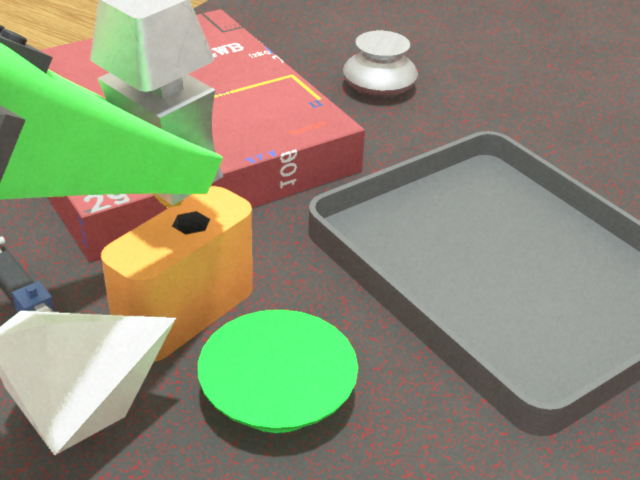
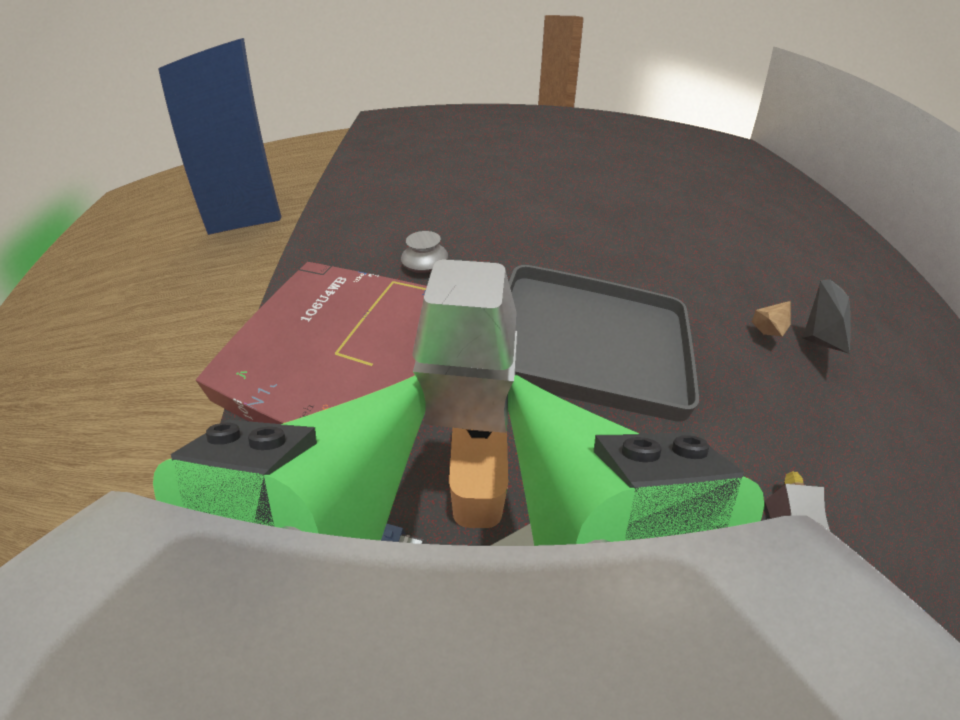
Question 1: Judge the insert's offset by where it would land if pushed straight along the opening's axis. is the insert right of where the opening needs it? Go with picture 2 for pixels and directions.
no
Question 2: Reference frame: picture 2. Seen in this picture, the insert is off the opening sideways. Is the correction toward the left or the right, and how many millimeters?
Toward the right, 5 mm
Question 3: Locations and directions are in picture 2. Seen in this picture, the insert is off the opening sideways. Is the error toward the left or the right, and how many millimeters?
Toward the left, 5 mm
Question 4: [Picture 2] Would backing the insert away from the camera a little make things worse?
No
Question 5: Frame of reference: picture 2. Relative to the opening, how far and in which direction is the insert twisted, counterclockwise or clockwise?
It's twisted 5° clockwise.
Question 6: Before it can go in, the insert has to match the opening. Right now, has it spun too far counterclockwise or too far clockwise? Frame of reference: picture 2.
clockwise
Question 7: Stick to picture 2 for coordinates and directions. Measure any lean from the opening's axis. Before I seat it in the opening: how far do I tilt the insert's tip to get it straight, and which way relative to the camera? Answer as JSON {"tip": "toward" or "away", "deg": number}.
{"tip": "toward", "deg": 3}
